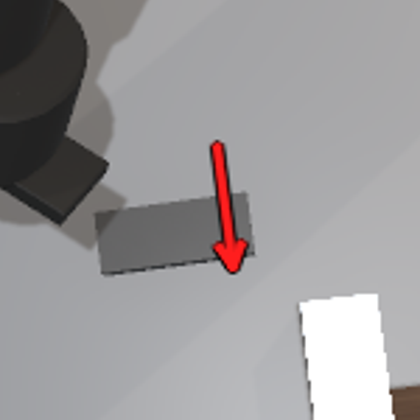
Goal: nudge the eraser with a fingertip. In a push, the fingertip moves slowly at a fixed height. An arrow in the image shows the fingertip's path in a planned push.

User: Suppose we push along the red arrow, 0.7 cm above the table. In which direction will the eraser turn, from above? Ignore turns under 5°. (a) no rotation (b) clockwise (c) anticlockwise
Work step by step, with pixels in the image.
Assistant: The push goes from (217, 146) to (233, 267).
In the image, it goes mostly down.
The center of mass is at (175, 234).
The push's line passes right of the center of mass.
Pushing down, right of the center of mass, turns it clockwise.
Answer: b
